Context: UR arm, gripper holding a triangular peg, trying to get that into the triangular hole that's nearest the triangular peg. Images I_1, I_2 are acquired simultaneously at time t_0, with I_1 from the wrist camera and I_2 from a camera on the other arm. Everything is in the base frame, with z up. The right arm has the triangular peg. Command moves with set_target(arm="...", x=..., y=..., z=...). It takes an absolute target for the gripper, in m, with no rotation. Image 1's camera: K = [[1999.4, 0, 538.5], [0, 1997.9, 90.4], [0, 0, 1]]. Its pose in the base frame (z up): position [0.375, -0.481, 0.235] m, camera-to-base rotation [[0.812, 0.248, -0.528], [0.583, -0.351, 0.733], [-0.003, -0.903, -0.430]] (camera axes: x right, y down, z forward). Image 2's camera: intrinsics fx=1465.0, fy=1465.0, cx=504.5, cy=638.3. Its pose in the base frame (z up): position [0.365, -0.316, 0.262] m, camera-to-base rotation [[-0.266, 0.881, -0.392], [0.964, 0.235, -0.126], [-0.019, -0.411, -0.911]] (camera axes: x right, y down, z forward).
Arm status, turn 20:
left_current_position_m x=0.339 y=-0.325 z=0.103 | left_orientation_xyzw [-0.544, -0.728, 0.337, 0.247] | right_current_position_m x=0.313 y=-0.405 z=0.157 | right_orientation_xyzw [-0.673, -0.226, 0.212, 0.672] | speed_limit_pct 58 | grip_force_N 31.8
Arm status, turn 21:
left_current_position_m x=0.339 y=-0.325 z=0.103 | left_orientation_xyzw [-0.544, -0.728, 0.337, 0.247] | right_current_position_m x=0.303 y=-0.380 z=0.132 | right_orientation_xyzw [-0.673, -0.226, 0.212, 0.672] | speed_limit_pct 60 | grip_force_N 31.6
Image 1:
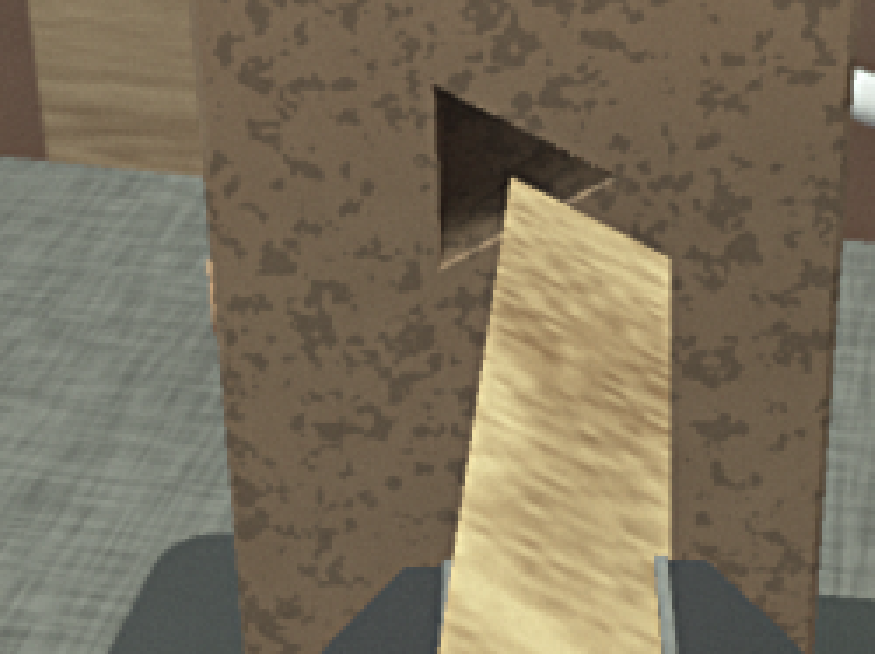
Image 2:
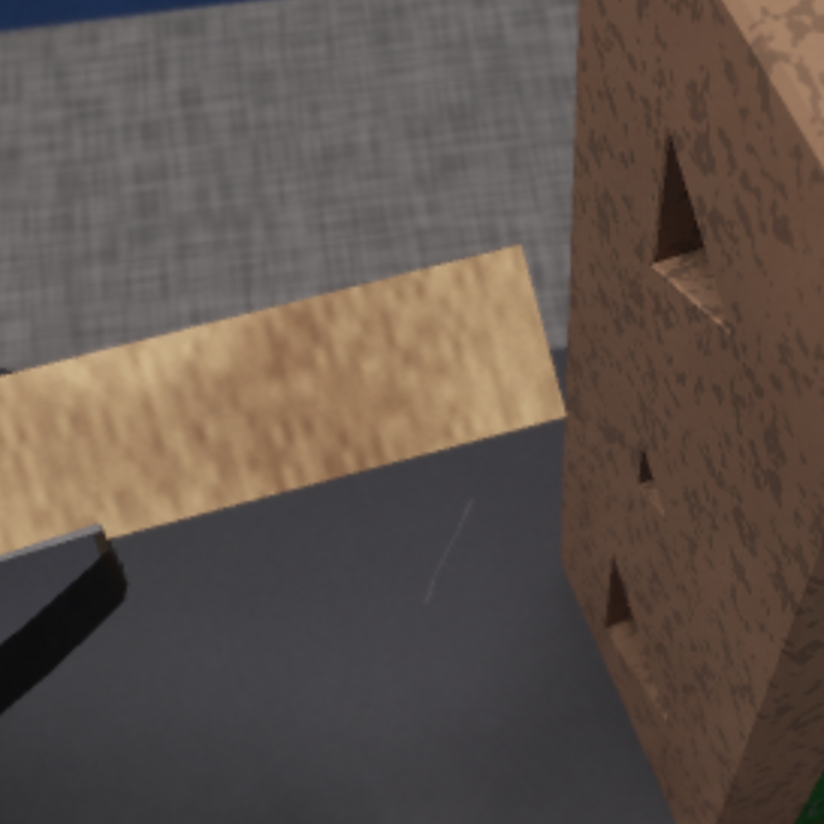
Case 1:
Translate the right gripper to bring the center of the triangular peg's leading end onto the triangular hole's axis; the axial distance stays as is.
set_target(arm="right", x=0.297, y=-0.384, z=0.130)
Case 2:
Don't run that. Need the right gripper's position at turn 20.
x=0.313 y=-0.405 z=0.157
